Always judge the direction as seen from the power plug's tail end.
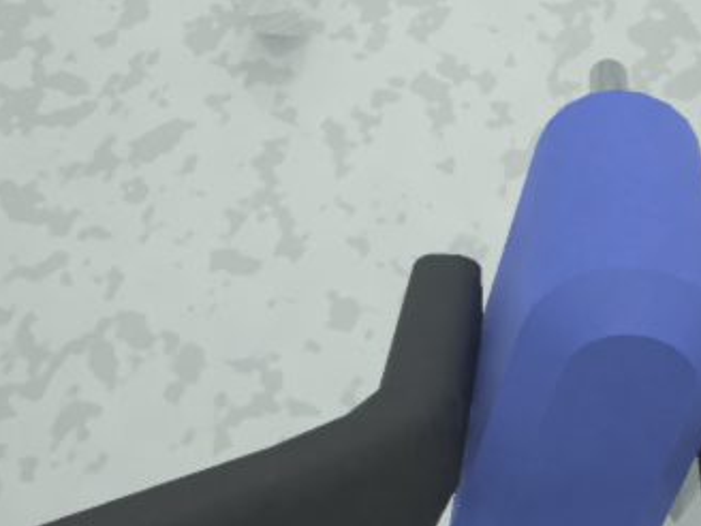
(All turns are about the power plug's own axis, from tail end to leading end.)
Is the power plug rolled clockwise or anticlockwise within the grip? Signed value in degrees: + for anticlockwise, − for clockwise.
-14.7
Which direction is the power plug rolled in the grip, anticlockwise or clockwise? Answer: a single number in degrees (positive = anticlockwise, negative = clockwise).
-14.7
